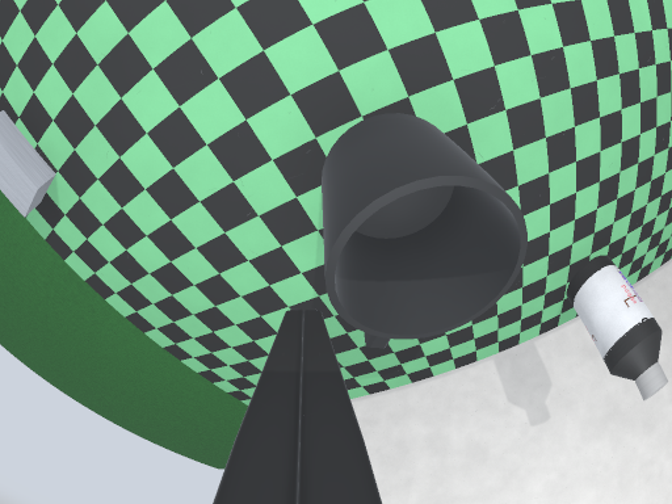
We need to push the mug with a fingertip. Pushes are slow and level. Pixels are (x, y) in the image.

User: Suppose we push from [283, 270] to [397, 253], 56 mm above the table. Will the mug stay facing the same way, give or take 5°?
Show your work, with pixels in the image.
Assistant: In the image, it goes mostly right.
The center of mass is at [402, 220]. Projected to the push's height, it's at [413, 248].
The push's line passes through the center of mass.
Pushing right, through the center of mass, slides it with almost no turn.
Answer: Yes
